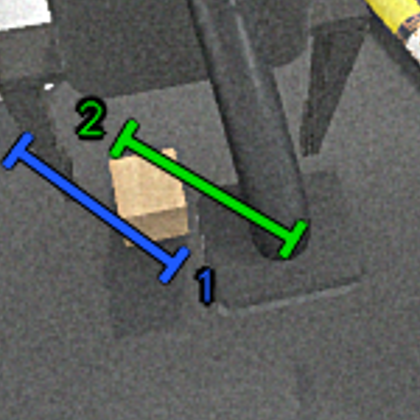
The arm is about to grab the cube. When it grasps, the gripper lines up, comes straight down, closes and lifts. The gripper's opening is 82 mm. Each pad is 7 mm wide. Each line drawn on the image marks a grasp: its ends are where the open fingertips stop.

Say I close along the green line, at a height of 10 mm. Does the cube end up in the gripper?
No
